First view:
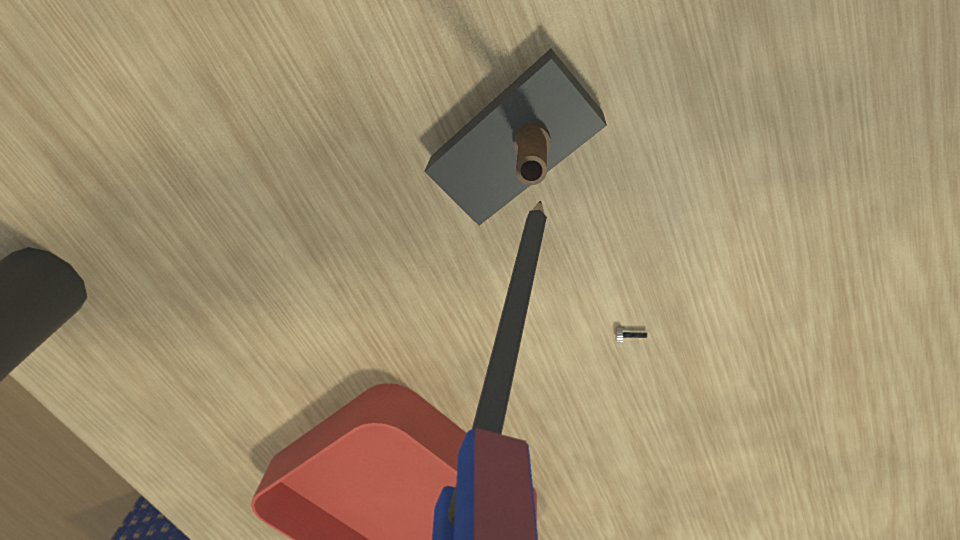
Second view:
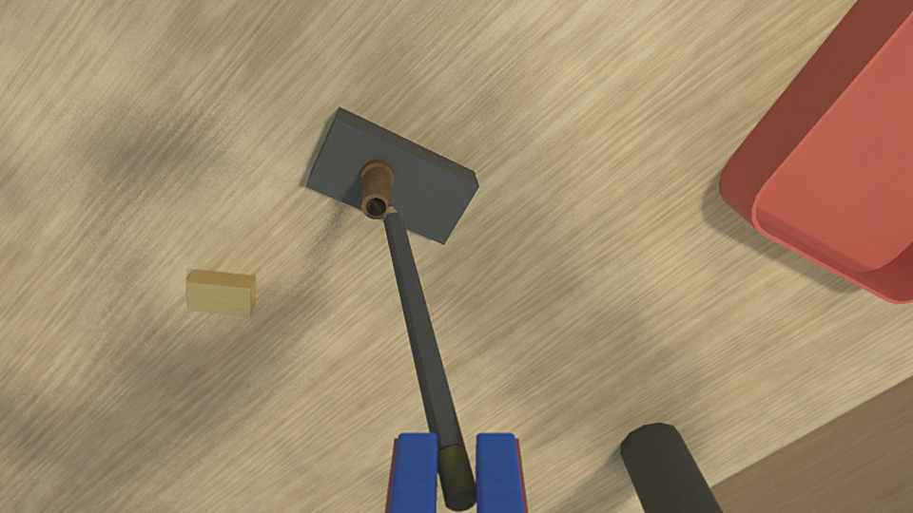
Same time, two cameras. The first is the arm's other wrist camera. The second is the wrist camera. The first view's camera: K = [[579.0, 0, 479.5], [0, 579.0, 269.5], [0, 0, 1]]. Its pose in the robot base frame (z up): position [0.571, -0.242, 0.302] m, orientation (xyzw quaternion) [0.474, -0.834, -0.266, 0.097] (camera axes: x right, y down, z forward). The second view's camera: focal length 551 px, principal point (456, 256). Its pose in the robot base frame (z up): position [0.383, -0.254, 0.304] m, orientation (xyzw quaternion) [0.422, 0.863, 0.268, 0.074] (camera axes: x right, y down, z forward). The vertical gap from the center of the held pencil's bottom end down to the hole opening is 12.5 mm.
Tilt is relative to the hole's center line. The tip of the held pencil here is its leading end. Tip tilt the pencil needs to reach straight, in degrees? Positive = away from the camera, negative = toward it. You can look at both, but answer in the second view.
+4°
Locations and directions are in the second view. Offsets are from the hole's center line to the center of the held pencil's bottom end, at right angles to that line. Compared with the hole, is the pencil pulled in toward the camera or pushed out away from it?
Pulled in
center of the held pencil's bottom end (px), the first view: (540, 201)
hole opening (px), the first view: (531, 170)
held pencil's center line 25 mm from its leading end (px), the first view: (532, 233)
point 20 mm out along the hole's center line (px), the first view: (530, 189)
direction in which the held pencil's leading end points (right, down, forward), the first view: [0.20, -0.60, 0.77]
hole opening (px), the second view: (376, 207)
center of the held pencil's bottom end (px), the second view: (389, 204)
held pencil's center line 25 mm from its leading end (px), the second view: (396, 234)
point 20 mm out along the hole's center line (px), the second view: (374, 226)
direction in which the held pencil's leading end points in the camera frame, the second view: [-0.22, -0.58, 0.79]
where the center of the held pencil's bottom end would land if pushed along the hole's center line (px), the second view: (389, 193)
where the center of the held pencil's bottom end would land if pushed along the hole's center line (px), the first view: (540, 189)
